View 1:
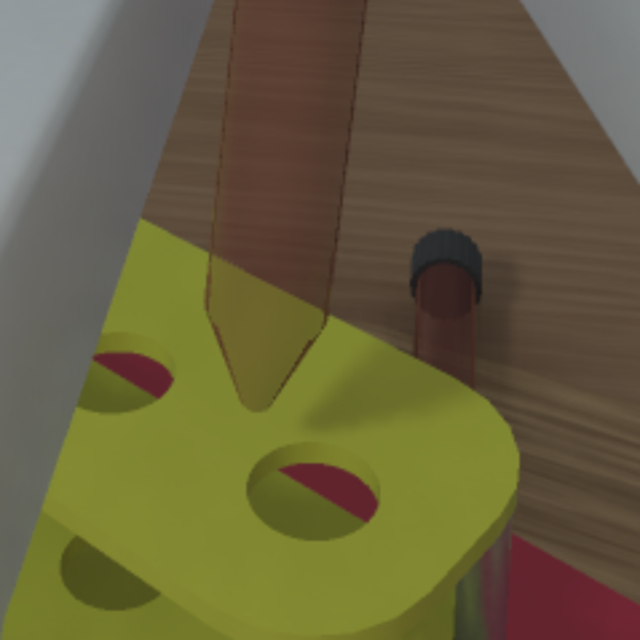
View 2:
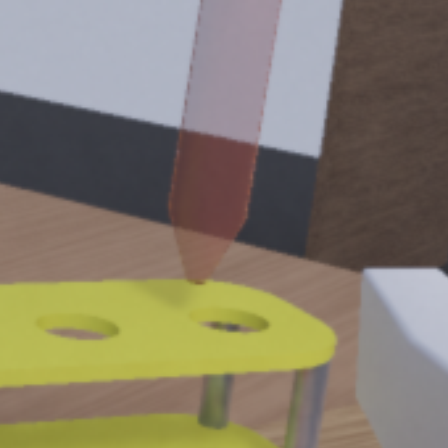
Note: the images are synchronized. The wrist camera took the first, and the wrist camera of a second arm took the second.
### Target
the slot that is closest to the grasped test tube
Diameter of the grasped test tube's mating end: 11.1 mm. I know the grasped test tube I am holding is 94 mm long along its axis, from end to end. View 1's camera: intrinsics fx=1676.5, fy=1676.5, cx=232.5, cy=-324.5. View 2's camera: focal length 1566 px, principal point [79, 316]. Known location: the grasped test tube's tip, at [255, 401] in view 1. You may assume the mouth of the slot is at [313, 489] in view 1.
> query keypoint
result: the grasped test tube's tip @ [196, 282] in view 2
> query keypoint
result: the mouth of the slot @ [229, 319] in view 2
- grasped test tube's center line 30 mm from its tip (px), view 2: [229, 74]
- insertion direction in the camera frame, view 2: [-0.10, 0.95, 0.29]
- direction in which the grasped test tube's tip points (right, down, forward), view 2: [-0.14, 0.97, 0.21]
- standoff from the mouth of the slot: 6 mm
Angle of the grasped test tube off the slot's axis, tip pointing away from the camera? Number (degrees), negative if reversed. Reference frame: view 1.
0
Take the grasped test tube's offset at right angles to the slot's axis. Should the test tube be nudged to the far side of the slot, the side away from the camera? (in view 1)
No
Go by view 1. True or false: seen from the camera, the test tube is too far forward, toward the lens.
False
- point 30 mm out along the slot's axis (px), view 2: [255, 118]
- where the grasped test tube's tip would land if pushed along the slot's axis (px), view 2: [191, 321]
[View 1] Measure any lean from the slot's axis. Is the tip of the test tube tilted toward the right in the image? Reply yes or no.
no
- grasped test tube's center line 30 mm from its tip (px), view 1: [288, 106]
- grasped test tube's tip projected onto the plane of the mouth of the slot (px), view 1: [255, 457]
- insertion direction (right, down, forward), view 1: [0.00, 0.96, 0.27]
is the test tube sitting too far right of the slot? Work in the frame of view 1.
no
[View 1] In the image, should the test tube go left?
No
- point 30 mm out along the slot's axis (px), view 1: [318, 193]
